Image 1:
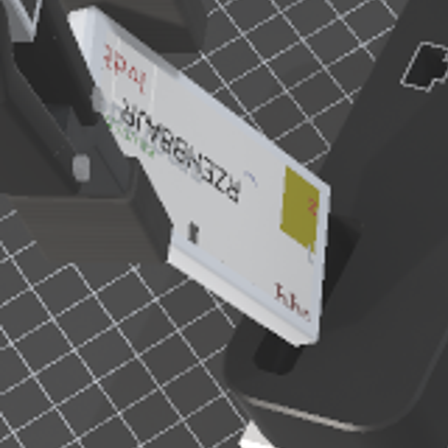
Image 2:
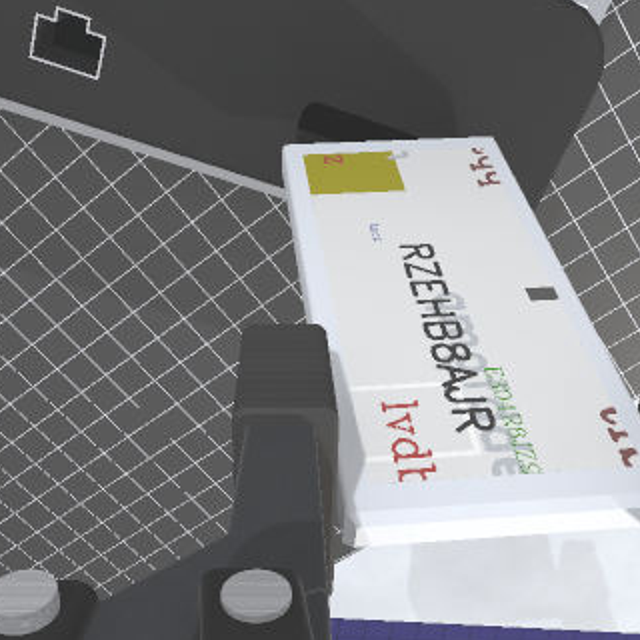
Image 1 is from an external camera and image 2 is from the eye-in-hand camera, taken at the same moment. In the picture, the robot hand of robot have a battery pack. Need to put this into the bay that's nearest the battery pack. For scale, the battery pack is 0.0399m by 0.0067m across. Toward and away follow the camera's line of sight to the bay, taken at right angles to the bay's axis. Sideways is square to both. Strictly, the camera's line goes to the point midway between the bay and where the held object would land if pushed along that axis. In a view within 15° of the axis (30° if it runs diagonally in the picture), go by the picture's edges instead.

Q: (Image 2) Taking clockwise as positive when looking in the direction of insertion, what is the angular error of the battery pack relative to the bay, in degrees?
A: -18°
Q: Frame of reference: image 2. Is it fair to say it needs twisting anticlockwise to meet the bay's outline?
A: No
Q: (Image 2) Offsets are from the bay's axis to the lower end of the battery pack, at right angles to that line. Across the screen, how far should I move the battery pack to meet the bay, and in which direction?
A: 2.2 mm to the right
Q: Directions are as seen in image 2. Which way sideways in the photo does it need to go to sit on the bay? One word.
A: right
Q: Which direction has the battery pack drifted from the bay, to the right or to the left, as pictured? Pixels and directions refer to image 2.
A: It has drifted to the left.
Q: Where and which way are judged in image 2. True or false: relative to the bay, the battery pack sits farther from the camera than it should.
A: False
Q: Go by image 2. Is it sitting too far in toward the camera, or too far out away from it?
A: Too far in toward the camera
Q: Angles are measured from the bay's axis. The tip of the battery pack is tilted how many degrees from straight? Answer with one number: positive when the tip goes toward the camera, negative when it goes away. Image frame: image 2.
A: +17°
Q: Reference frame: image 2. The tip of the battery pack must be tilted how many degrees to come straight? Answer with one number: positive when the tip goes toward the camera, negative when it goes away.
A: -17°
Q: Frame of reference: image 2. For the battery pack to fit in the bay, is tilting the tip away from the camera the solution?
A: Yes
